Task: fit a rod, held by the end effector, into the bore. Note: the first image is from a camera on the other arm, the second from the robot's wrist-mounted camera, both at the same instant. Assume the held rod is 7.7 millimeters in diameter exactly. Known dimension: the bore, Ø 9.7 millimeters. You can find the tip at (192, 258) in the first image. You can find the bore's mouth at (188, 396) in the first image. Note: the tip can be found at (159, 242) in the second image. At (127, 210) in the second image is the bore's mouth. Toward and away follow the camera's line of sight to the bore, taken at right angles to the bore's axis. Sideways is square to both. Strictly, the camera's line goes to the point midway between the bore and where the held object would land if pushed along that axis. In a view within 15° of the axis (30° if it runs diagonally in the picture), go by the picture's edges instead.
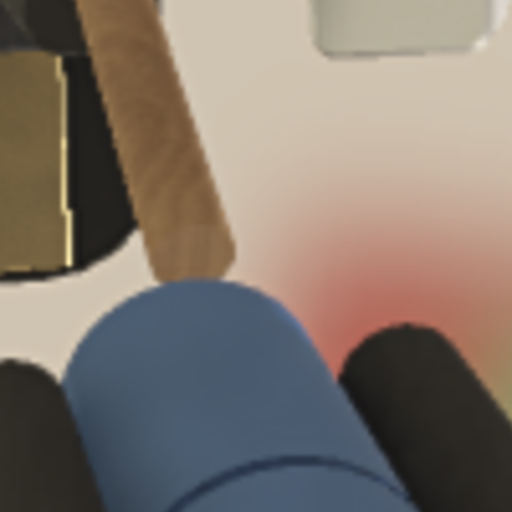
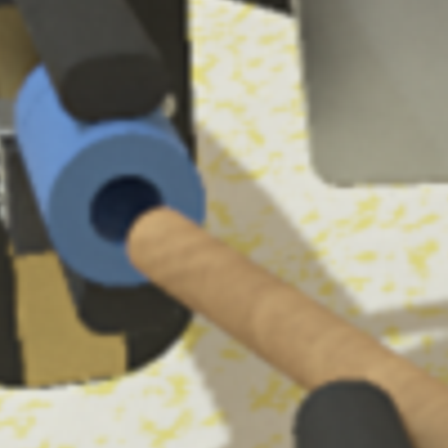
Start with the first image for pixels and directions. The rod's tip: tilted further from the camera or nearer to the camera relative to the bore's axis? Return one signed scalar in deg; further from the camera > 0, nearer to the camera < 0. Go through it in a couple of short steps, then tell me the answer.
Tip at (192, 258)
30 mm back along its center line: (131, 56)
If it were straight, that would be at (126, 135)
The difference has a component of 73.9 px nearer to the camera
At about 9.07 px/mm, that's 73.9 / 9.07 = 8.1 mm
Its rear end leans asin(8.1 / 30) = 16° that way, so its tip points further from the camera
Final answer: 16
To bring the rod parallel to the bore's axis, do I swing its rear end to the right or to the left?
left
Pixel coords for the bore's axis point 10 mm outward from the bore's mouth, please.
(161, 337)
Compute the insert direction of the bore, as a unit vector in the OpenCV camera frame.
[0.05, 0.44, -0.89]
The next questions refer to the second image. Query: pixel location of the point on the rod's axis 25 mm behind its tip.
(278, 323)
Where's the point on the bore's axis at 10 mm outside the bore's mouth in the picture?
(141, 241)
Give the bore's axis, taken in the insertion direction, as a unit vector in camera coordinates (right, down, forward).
[-0.17, -0.44, 0.88]
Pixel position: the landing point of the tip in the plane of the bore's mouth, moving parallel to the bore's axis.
(122, 165)
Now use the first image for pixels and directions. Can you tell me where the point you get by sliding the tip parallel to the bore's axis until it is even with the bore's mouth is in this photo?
(265, 392)
